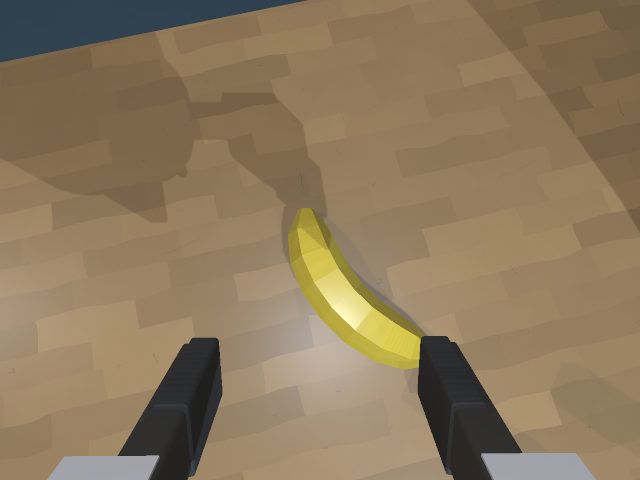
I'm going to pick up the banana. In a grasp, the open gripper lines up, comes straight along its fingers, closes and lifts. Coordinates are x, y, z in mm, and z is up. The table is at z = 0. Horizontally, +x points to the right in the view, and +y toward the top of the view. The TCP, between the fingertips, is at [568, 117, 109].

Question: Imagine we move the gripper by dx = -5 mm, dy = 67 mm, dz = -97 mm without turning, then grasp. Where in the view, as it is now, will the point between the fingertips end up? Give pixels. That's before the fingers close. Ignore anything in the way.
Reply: [311, 246]

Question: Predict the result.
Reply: It's held firmly, and lifts cleanly.

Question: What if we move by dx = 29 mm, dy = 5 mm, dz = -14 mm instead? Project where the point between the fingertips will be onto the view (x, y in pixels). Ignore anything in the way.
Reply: [395, 352]

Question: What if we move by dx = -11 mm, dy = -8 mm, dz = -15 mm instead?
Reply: [291, 386]

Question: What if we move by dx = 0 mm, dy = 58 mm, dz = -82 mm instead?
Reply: [319, 256]

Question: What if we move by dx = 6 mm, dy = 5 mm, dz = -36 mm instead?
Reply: [334, 351]

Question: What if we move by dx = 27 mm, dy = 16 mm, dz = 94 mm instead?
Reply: [491, 276]

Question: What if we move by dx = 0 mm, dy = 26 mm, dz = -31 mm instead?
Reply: [319, 303]

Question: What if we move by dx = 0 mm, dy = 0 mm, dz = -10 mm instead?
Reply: [319, 365]

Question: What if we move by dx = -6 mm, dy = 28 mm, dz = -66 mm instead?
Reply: [308, 306]
